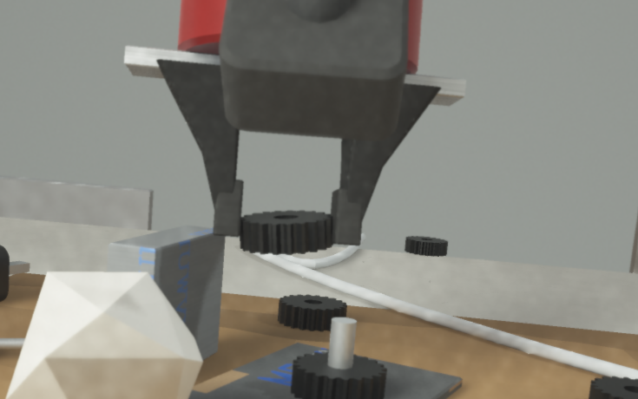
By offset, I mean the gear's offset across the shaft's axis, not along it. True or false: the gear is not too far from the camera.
False
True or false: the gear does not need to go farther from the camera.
True
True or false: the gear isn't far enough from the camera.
False
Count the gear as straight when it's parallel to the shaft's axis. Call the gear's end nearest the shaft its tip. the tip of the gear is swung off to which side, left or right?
right
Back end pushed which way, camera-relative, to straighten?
Away from the camera.
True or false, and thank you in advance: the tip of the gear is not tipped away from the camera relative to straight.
False
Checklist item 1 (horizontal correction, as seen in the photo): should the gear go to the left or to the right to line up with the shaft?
Right
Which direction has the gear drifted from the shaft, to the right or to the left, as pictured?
It has drifted to the left.
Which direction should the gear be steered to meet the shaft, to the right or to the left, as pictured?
It should be steered to the right.
